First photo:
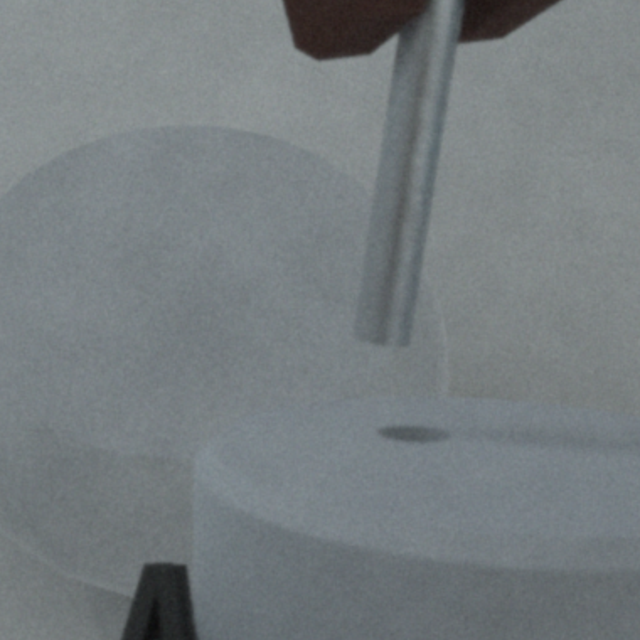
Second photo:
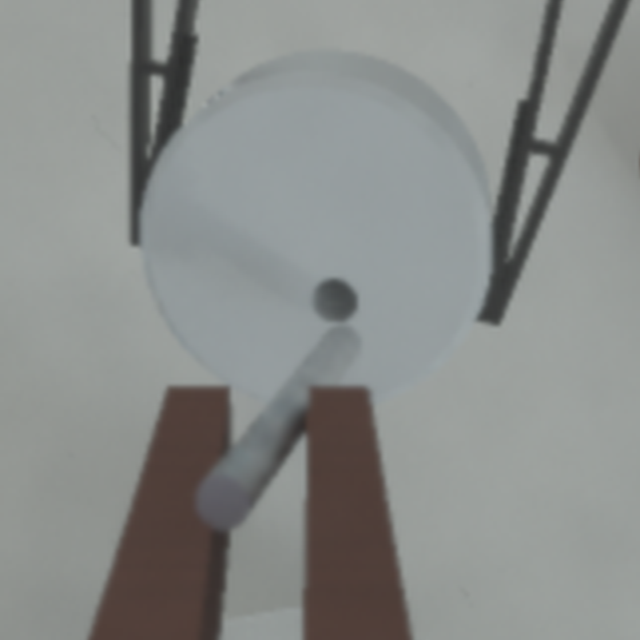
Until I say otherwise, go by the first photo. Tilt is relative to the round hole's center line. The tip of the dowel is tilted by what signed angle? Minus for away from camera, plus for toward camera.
-4°
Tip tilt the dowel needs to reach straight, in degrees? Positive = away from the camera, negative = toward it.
-4°
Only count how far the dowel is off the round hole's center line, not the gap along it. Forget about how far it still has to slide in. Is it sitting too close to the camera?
No
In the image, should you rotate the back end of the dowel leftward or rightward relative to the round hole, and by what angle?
Leftward, 8°
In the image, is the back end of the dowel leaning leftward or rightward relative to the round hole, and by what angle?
Rightward, 8°
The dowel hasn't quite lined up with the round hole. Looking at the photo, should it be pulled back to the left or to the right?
It should be pulled back to the right.
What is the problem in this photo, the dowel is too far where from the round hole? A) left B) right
A
